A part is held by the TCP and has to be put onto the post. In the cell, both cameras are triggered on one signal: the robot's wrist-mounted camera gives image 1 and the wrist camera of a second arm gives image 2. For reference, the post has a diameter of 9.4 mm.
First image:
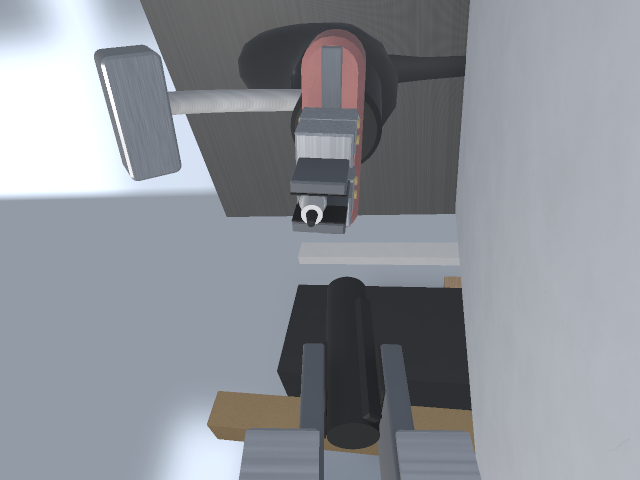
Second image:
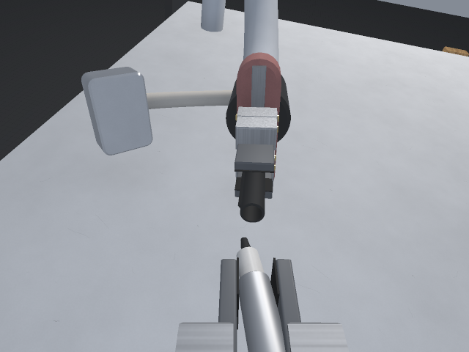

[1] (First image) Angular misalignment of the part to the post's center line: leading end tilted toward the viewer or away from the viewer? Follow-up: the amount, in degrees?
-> Toward, 12 deg
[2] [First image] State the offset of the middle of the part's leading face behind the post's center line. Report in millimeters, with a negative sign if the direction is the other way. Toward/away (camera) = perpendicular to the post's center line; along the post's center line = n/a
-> 9.3
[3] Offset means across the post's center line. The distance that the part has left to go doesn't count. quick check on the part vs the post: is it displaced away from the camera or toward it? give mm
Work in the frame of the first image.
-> away from the camera, 9.3 mm
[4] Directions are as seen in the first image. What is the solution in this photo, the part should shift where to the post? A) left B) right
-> A
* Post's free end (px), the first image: (311, 223)
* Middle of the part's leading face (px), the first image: (346, 290)
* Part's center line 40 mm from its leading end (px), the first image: (351, 404)
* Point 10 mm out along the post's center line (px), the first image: (310, 235)
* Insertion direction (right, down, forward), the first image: [0.01, -0.46, 0.89]
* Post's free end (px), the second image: (243, 239)
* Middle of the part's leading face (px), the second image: (252, 213)
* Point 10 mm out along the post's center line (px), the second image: (240, 223)
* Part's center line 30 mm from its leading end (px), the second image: (254, 181)
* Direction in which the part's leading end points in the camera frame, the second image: [-0.08, 0.54, -0.84]
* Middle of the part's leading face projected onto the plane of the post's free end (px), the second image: (264, 258)
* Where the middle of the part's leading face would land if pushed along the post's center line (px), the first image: (343, 246)
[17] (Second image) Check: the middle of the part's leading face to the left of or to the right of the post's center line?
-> Right
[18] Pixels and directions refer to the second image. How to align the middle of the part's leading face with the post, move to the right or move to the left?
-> Left
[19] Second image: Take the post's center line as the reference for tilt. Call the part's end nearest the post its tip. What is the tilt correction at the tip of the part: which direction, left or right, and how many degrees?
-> Right, 12°
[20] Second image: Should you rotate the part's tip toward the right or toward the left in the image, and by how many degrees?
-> Toward the right, 12°
